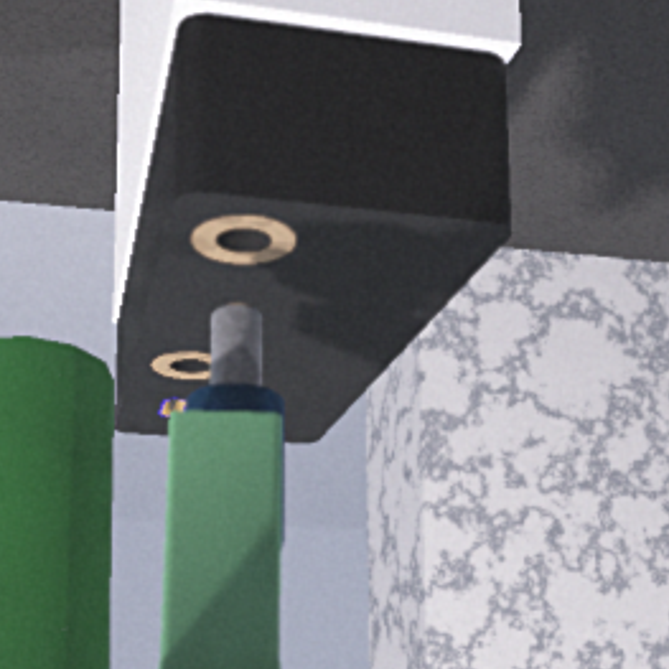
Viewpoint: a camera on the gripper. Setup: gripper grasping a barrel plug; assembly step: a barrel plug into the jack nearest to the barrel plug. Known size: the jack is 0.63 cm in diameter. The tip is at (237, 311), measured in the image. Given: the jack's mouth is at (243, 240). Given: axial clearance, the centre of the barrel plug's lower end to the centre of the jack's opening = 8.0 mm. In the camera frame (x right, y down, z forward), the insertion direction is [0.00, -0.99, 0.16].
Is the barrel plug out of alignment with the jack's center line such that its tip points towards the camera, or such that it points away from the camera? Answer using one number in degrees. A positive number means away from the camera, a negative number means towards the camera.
+7.3
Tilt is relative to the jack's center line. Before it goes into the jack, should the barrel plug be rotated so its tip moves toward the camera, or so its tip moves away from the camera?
It should be rotated so its tip moves toward the camera.
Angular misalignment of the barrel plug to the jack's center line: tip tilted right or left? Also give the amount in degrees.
0.6 degrees right
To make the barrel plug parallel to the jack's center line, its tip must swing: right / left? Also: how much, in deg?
0.6 degrees left
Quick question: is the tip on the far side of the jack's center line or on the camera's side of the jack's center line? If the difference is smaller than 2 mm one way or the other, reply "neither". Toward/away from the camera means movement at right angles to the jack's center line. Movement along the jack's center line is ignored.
neither
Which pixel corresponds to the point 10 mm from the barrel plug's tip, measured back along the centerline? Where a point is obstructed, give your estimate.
(235, 395)
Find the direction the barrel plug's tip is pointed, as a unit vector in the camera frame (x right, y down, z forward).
[0.01, -0.96, 0.29]
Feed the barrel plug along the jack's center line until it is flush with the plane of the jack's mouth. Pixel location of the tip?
(237, 242)
